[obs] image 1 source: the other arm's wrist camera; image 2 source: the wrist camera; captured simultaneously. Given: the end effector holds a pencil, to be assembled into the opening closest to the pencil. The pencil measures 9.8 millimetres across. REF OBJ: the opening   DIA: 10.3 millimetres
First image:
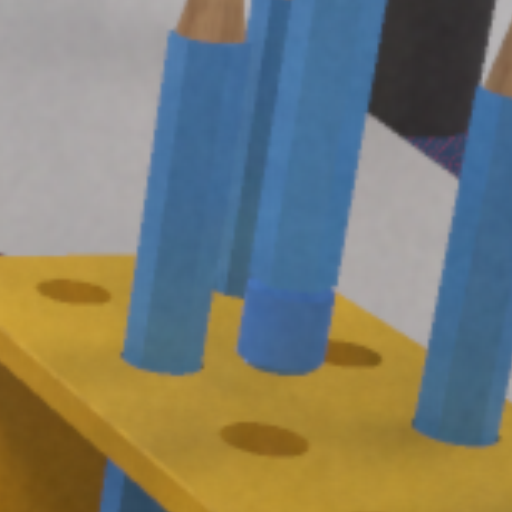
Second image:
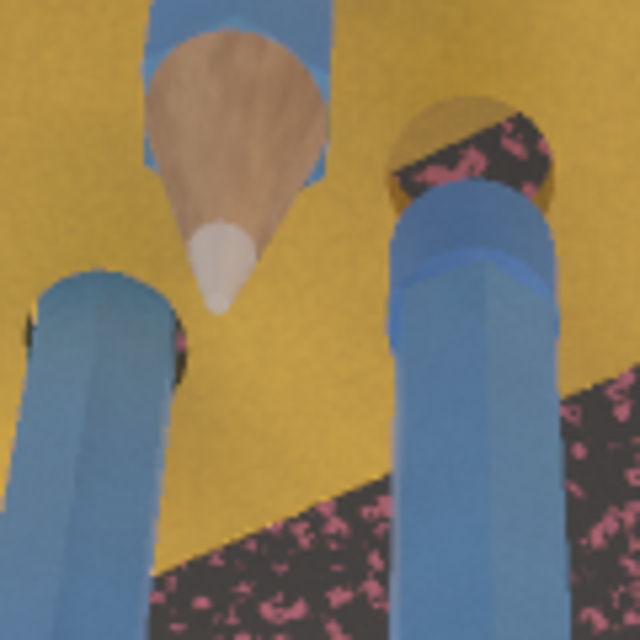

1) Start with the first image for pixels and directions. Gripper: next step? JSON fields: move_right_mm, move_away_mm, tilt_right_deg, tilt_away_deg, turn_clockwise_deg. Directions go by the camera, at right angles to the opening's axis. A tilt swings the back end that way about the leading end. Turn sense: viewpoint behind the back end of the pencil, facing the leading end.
{"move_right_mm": -0.2, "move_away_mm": 0.0, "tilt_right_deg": 0, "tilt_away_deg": 0, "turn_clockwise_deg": 0}
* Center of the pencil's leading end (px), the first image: [278, 363]
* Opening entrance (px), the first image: [264, 439]
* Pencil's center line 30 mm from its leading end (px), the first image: [321, 106]
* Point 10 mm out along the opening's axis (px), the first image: [278, 357]
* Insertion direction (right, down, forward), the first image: [-0.09, 0.94, 0.33]
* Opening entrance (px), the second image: [471, 178]
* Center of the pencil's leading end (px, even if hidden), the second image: [472, 250]
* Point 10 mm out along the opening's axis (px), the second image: [472, 258]
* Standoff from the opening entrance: 9 mm
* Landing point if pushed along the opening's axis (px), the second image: [470, 175]
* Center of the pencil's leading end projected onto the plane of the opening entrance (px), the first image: [266, 439]
